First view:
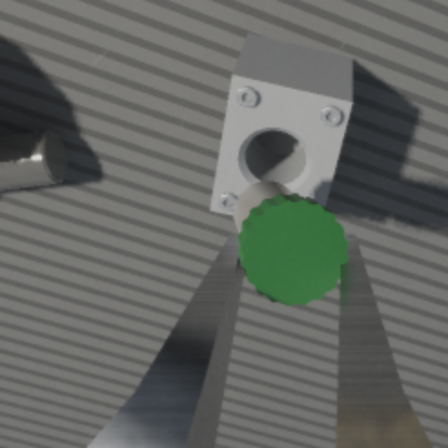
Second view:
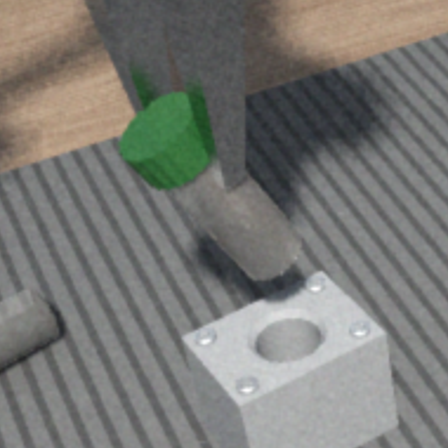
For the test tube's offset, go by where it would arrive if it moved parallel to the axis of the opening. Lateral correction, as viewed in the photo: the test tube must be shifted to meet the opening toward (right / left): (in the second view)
Left

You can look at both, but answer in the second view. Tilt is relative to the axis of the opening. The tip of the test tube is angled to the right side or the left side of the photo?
It is angled to the right side.

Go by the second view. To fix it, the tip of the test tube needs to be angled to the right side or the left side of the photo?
It needs to be angled to the left side.

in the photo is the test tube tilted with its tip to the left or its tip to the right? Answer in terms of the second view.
right

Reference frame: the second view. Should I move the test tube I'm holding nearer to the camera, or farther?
I should move it nearer.

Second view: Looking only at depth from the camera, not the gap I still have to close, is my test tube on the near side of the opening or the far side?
It's on the far side.

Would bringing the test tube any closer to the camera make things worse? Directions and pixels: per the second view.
No

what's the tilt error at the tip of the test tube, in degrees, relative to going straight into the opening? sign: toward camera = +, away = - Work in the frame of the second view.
-2°
